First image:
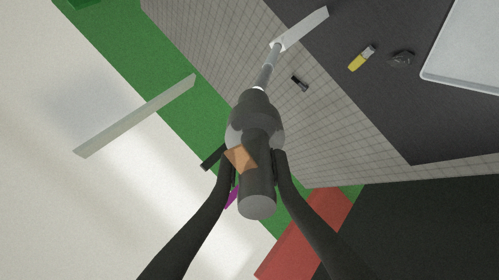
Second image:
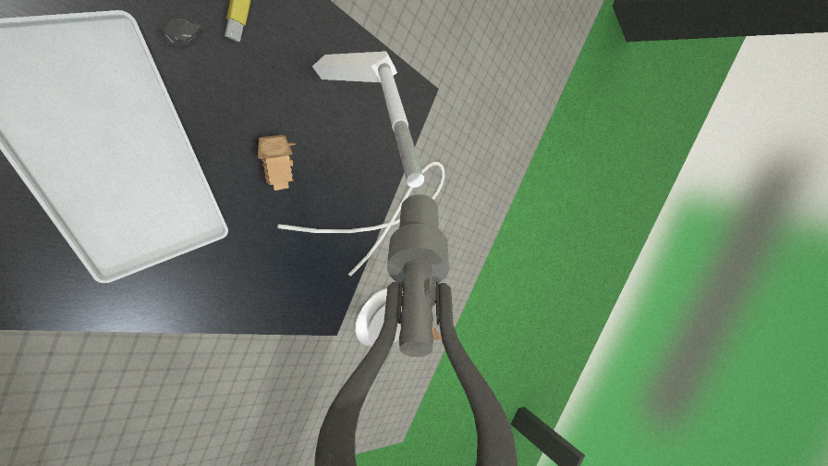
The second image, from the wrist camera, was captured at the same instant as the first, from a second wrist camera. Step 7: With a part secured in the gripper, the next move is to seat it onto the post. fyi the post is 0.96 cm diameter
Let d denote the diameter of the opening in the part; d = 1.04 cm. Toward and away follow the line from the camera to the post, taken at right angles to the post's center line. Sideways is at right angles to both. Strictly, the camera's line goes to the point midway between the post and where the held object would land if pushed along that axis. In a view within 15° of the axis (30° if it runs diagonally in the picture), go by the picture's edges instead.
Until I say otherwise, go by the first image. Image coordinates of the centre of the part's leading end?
(253, 103)

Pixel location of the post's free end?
(257, 93)

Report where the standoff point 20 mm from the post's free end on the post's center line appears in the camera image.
(251, 105)

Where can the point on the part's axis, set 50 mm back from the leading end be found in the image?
(255, 155)

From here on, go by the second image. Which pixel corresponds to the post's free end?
(415, 180)

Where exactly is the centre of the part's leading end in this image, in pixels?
(419, 208)

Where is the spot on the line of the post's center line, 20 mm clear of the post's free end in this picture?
(422, 203)

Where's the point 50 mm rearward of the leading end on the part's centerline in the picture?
(417, 289)

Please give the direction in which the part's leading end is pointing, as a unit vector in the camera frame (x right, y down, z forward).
[0.03, -0.70, 0.71]

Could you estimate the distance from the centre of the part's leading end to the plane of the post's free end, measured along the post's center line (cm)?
2.1 cm

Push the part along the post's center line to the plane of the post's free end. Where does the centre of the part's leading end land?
(412, 183)

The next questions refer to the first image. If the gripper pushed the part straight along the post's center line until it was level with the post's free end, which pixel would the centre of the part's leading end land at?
(259, 90)

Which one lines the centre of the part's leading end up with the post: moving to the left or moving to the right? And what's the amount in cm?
left, 0.1 cm

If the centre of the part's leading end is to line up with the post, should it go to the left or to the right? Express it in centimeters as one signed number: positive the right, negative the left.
-0.1

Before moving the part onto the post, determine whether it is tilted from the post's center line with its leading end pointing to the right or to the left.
left

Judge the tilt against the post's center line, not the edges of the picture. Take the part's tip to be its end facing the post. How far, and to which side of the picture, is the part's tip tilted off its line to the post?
10° to the left

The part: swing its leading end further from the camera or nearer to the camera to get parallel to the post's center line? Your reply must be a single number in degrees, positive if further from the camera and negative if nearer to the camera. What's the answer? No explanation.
-4

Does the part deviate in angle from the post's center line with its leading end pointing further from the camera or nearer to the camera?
further

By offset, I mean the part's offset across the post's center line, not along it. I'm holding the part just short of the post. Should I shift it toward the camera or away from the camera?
I should shift it away from the camera.
